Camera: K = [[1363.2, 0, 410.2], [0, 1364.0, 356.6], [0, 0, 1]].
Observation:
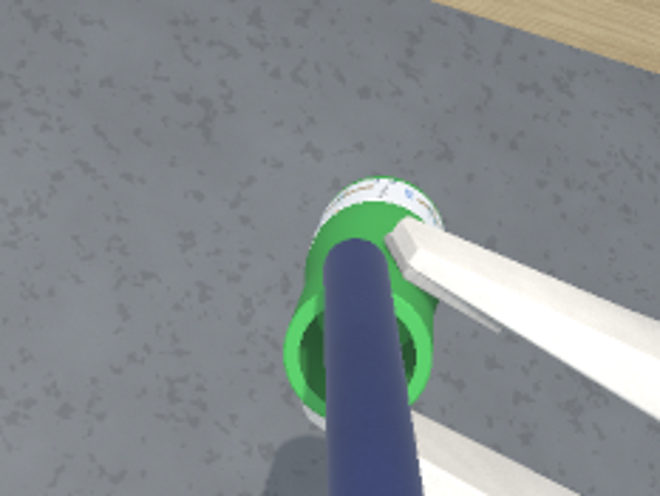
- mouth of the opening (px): (357, 357)
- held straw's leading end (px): (355, 269)
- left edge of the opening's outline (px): (299, 343)
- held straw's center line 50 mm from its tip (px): (367, 398)
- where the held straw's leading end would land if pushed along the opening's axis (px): (359, 255)
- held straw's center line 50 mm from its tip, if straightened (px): (329, 371)
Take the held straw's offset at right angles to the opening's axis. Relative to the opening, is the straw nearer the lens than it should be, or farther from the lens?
Nearer
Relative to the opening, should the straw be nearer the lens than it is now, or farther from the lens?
Farther
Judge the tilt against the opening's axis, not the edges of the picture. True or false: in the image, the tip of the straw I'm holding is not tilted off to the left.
False
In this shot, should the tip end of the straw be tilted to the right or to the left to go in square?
It should be tilted to the right.
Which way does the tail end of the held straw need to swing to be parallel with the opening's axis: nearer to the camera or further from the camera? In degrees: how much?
nearer, 3°
